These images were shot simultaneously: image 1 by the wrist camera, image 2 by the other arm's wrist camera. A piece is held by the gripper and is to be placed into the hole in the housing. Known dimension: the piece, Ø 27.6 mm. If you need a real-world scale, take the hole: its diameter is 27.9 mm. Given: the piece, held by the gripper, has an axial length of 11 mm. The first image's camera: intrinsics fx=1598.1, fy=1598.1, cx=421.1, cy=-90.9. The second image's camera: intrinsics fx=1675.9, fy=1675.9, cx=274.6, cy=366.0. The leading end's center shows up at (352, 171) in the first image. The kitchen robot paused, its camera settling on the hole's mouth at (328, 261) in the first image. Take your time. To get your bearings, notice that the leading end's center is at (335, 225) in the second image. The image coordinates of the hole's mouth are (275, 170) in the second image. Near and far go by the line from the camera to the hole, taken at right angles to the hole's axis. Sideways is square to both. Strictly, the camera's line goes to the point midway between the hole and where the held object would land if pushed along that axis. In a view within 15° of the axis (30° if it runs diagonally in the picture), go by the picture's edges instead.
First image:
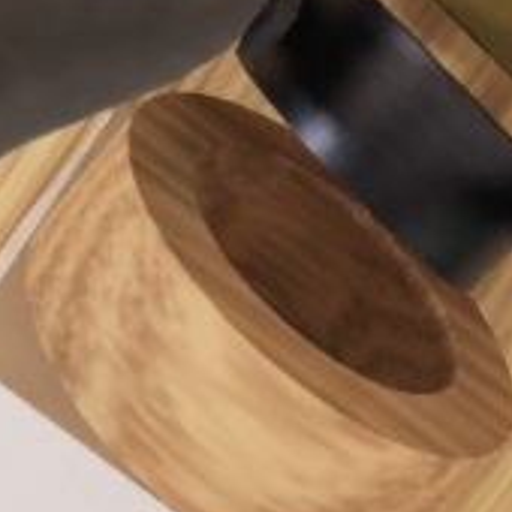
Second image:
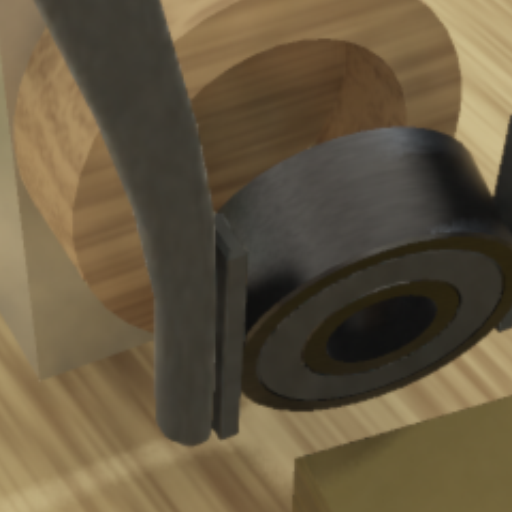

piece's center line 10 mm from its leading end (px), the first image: (438, 86)
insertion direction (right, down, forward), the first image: [-0.63, 0.75, 0.19]
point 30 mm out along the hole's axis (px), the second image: (449, 387)
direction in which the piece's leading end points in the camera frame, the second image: [-0.34, -0.83, 0.44]
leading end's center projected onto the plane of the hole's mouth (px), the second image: (302, 184)
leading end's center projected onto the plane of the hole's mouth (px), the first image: (304, 225)

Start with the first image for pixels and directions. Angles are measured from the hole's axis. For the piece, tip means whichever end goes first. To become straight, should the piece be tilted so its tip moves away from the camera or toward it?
It should be tilted so its tip moves away from the camera.

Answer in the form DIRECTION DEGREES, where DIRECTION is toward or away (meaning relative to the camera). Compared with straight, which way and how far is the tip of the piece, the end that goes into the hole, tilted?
toward 15

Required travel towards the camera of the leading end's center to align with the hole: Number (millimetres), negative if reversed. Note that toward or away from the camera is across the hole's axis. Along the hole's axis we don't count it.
2

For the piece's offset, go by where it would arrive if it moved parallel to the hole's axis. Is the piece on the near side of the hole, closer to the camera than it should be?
No

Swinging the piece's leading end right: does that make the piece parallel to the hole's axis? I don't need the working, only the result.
yes

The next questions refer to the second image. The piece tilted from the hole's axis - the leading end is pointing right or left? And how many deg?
13° right

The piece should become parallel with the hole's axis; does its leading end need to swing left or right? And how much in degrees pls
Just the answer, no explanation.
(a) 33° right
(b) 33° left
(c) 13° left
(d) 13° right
c
